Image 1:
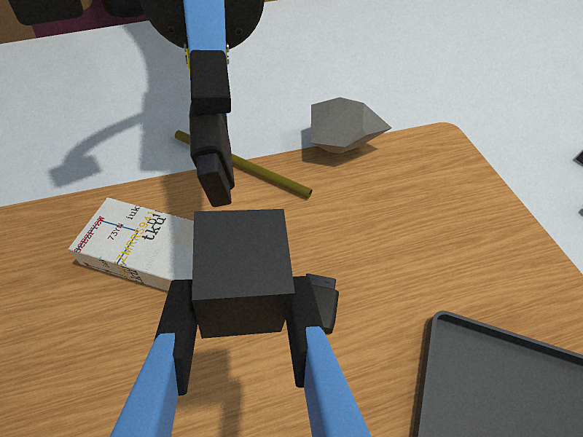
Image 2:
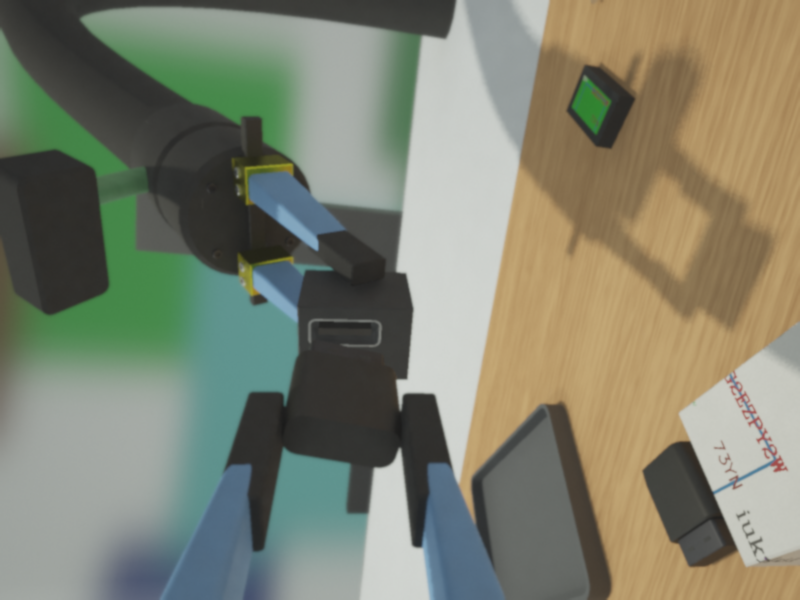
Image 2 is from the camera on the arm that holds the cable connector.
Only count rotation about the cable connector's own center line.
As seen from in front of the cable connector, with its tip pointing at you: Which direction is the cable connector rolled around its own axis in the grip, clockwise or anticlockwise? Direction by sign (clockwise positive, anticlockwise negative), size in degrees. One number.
-13
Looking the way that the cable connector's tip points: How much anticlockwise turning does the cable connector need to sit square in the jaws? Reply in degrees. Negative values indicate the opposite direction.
+13
